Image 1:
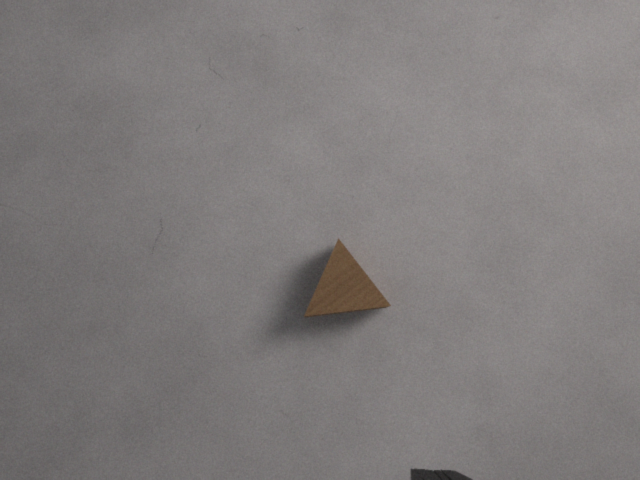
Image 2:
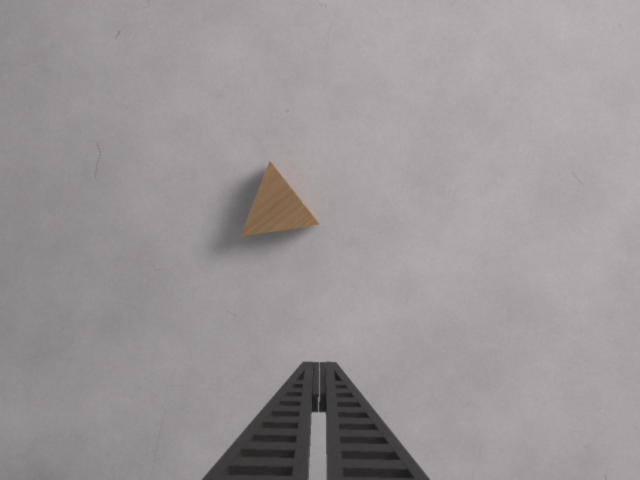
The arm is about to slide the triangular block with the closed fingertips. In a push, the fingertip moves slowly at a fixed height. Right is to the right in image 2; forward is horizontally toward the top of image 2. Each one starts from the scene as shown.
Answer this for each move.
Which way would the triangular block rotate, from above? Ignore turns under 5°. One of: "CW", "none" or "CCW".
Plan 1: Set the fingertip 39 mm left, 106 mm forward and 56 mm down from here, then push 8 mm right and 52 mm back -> CCW
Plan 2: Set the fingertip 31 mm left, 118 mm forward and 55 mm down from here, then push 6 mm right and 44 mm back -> none
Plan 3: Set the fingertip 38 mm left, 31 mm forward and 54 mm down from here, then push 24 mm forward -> CW
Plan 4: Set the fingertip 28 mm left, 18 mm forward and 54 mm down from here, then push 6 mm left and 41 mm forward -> CW
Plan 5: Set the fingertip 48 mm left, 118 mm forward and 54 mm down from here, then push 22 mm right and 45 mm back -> CW
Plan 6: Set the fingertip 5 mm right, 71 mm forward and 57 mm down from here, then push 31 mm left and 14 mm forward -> CCW
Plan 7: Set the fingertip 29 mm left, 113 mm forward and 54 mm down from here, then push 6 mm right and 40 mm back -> none
